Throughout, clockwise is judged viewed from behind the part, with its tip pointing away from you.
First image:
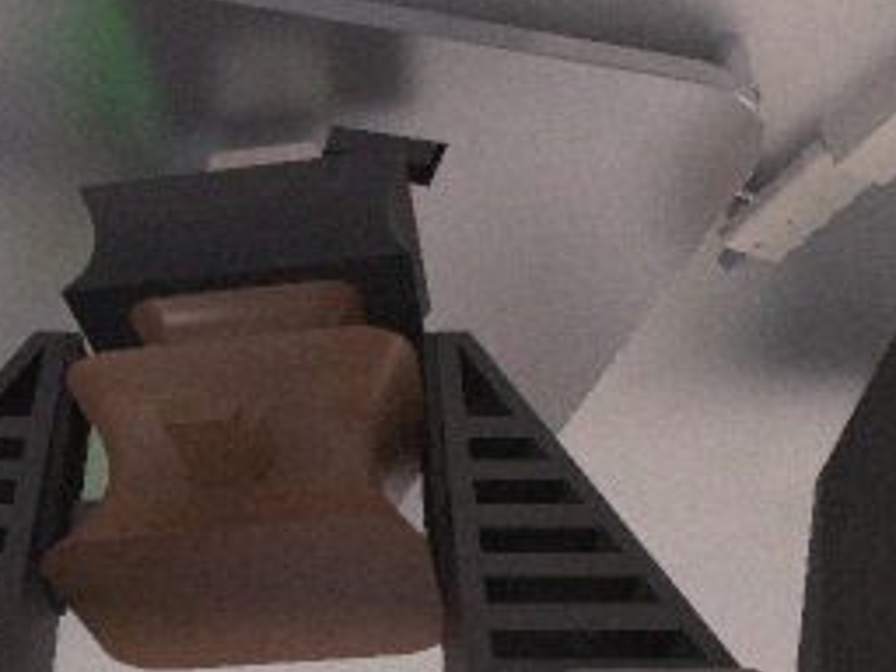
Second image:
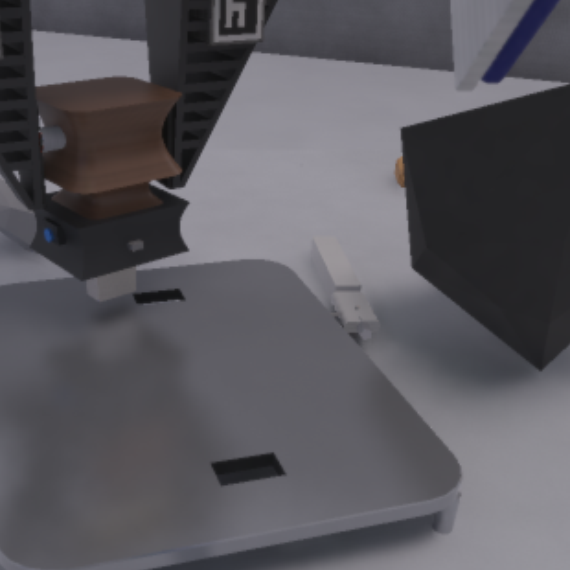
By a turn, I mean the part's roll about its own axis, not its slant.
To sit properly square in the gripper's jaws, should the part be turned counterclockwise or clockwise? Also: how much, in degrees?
10.1° clockwise
